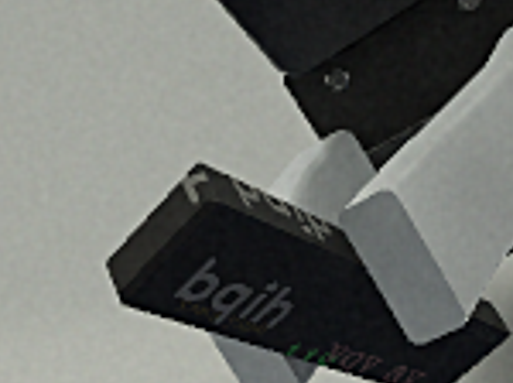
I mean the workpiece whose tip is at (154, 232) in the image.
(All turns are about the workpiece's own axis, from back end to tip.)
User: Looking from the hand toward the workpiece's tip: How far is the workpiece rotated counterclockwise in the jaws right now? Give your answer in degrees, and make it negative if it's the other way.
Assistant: -18
